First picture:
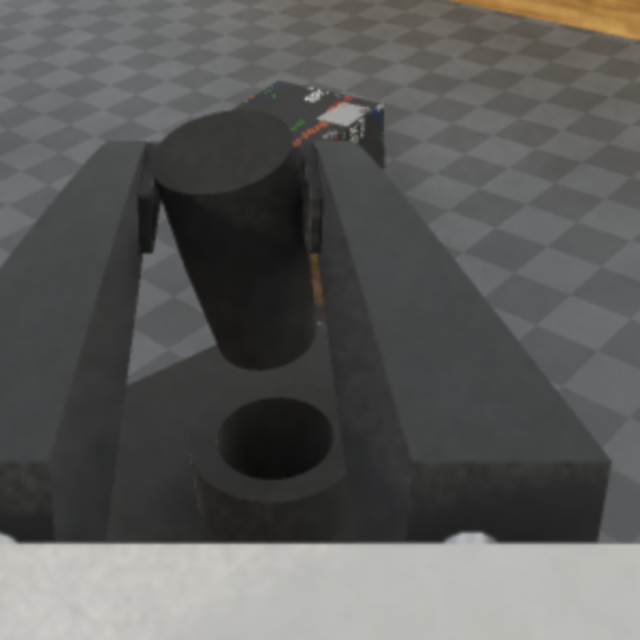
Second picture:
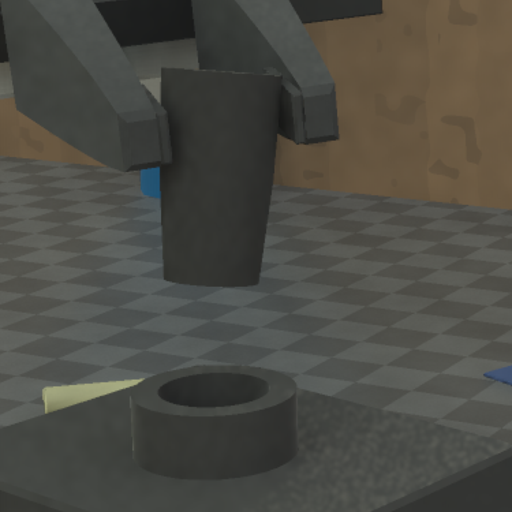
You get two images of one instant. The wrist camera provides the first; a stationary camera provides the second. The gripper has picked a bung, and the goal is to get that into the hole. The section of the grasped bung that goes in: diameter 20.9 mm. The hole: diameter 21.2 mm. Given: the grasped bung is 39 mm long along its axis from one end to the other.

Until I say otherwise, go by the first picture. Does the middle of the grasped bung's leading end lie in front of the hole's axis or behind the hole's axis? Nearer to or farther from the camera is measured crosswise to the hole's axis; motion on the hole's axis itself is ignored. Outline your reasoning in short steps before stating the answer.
The first picture: leading end at (266, 332), hole at (274, 436)
The second picture: leading end at (211, 280), hole at (214, 389)
Let g be the gap along the axis, d the offset away from the first picture's camera, and s the offset to the right in the first picture
s ≈ 0.2 mm
In the first picture it looks 17.4 mm out along the axis: 0.73 g + 0.68 d = 17.4
In the second picture it looks 20.2 mm out along the axis: 0.95 g - 0.3 d - 0.07 s = 20.2
Solving: g = 21.9 mm, d = 2.1 mm
=> Behind
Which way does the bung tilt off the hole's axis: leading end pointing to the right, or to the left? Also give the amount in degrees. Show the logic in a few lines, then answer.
Leading end at (266, 332)
30 mm back along its center line: (232, 196)
If it were straight, that would be at (252, 181)
The difference has a component of 21.5 px to the left
At about 6.33 px/mm, that's 21.5 / 6.33 = 3.4 mm
Its rear end leans asin(3.4 / 30) = 7° that way, so its leading end points to the right
=> Right, 7 degrees
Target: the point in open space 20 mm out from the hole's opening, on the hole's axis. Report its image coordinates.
(266, 348)
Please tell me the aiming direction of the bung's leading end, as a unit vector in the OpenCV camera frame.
[0.20, 0.81, 0.55]
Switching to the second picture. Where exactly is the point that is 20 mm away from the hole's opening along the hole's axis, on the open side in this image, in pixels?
(210, 288)
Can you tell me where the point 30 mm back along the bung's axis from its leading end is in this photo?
(219, 119)
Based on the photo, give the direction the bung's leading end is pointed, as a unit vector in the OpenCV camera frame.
[-0.07, 0.99, 0.11]
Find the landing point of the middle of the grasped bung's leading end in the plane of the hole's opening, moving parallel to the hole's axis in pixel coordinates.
(215, 392)
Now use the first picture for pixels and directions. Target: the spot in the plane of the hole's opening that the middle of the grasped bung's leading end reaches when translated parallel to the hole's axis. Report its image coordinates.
(275, 429)
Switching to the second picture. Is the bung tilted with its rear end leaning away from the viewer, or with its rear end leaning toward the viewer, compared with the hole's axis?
Away
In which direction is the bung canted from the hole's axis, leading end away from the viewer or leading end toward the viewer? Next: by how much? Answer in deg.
Toward, 8 degrees
